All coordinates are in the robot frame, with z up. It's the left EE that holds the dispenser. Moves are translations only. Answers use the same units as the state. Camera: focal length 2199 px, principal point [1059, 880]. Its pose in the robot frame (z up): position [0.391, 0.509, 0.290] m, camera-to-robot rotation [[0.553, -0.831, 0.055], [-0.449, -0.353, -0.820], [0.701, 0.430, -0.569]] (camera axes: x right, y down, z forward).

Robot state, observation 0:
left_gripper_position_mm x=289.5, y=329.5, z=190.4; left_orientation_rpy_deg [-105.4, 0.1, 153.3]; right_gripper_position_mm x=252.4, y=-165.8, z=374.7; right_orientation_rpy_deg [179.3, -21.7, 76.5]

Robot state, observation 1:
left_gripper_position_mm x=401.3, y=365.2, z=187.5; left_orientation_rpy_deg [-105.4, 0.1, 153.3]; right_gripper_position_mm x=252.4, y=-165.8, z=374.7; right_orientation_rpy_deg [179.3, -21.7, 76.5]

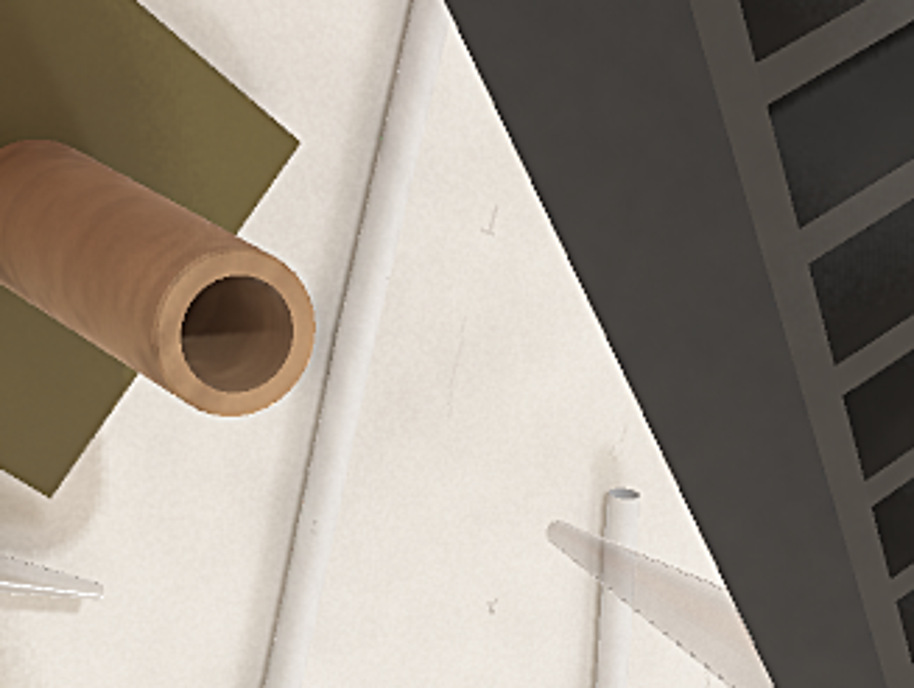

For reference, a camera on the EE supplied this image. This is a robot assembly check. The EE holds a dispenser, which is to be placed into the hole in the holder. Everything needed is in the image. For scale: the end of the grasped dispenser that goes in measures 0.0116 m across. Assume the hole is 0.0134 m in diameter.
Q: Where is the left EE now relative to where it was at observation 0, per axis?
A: x=111.8, y=35.7, z=-2.9

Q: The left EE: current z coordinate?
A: 187.5 mm

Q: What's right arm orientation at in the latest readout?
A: [179.3, -21.7, 76.5]

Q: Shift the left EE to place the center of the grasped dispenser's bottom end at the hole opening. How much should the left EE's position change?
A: x=0.8, y=0.0, z=-63.2
